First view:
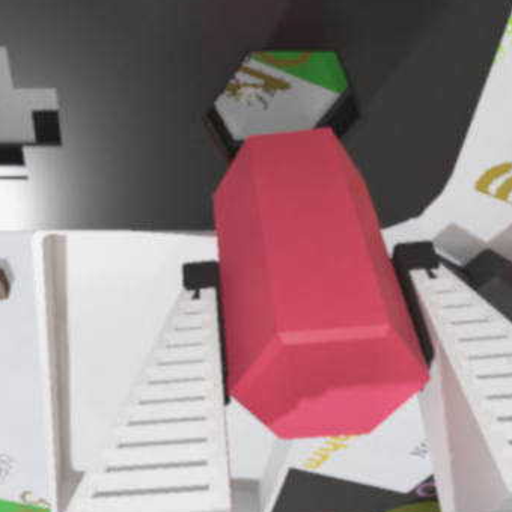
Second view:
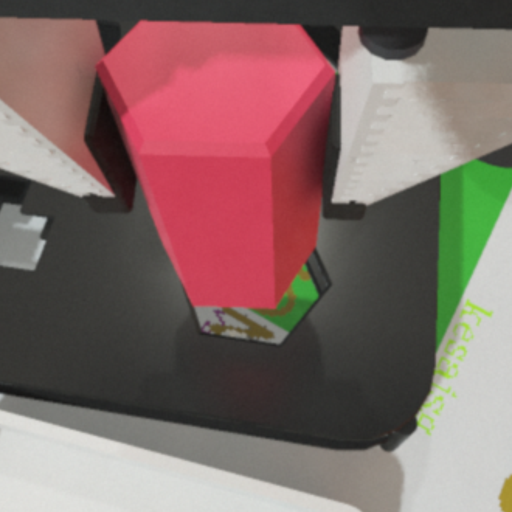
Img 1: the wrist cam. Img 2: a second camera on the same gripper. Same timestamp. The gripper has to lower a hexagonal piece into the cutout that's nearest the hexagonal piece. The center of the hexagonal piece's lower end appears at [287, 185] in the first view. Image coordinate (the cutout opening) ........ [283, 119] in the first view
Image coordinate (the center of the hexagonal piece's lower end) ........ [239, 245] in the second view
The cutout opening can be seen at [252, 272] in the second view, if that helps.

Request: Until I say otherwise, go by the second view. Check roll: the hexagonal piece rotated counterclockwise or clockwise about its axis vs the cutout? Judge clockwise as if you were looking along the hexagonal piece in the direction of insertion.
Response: Counterclockwise
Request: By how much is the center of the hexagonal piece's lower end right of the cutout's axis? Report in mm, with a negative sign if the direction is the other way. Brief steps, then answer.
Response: Tip at [239, 245], cutout at [252, 272]
Gap along the axis ≈ 20.4 mm
Pushed straight in, it lands at [244, 284]
Its miss has a component of 9.3 px left
Scale that way ≈ 4.37 px/mm
Offset = 9.3 / 4.37 = 2.1 mm
So: -2.1
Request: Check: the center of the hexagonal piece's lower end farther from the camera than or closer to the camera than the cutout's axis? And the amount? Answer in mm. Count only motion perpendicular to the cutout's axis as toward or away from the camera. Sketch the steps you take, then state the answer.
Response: The second view: tip at [239, 245], cutout at [252, 272]
The first view: tip at [287, 185], cutout at [283, 119]
Let g be the gap along the axis, d the offset away from the second view's camera, and s the offset to the right in the second view
s ≈ -2.1 mm
In the second view it looks 5.6 mm out along the axis: 0.39 g + 0.92 d + 0.02 s = 5.6
In the first view it looks 12.9 mm out along the axis: 0.53 g - 0.85 d + 0.02 s = 12.9
Solving: g = 20.4 mm, d = -2.5 mm
So: Closer, 2.5 mm
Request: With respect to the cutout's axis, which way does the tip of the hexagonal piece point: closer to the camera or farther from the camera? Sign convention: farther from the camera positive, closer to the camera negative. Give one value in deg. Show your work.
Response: If it were straight, the hexagonal piece would be seen about 26° from end-on
It's seen about 26° from end-on
Its rear end leans 26 - 26 = 0°
So: 0
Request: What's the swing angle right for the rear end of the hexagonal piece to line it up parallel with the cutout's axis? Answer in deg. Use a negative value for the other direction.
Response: 0
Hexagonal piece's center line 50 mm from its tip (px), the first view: [326, 376]
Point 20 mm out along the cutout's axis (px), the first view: [295, 171]
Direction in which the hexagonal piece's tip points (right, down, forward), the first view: [0.00, -0.73, 0.69]
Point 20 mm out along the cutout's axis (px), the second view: [248, 233]
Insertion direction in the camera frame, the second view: [0.00, 0.51, 0.86]
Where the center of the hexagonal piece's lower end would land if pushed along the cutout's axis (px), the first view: [276, 131]
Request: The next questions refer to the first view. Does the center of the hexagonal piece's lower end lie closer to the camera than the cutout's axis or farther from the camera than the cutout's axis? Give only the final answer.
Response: Farther
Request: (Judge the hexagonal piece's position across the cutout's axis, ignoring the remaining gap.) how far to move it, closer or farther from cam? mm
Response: closer, 2.5 mm
